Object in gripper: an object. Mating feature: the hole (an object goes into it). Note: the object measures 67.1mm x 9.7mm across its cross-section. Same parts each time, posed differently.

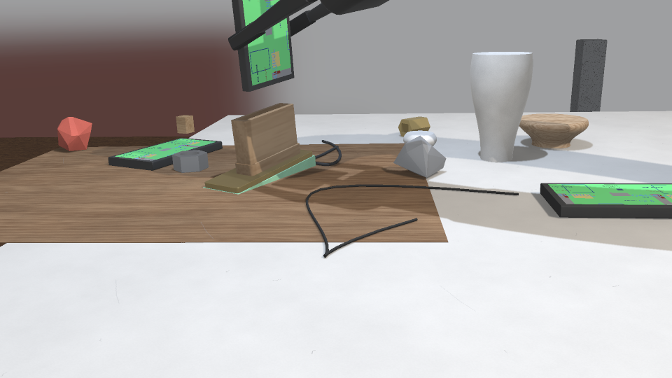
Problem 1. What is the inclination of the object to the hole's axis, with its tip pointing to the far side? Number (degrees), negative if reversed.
1.9

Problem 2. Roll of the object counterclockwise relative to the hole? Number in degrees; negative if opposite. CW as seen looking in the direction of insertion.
-3.2

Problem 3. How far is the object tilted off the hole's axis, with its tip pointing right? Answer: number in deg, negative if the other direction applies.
-0.7

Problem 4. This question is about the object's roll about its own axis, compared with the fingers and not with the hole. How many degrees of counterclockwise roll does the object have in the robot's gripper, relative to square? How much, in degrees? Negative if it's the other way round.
-3.2
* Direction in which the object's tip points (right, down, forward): [0.06, 0.92, 0.38]
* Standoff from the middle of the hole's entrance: 26 mm

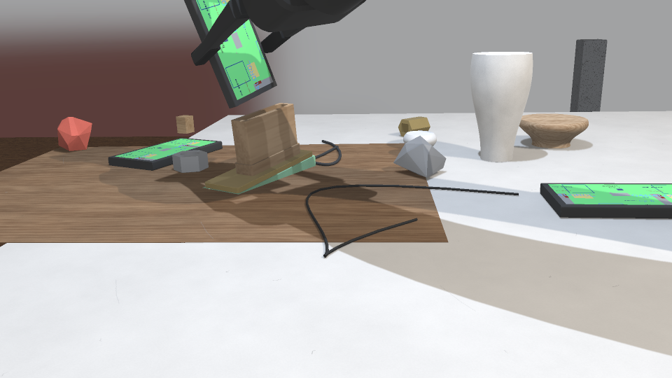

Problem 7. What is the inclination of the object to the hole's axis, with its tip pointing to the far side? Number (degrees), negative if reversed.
-5.0

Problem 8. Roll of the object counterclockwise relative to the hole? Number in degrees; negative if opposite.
1.2

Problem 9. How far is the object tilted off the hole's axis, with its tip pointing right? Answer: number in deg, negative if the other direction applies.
14.9

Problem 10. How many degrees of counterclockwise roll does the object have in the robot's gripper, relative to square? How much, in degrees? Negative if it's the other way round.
14.8
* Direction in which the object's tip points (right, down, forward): [0.34, 0.89, 0.29]
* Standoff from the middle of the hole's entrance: 17 mm
